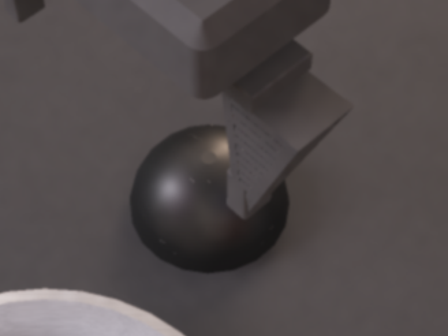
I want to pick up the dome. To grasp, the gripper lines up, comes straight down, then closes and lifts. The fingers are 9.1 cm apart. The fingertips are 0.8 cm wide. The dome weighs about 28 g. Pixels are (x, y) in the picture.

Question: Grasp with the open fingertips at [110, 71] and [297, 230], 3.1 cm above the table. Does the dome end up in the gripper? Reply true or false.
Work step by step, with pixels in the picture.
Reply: Way in: clear.
Between the pads: nothing. They close 0.2 cm short of it.
Answer: false
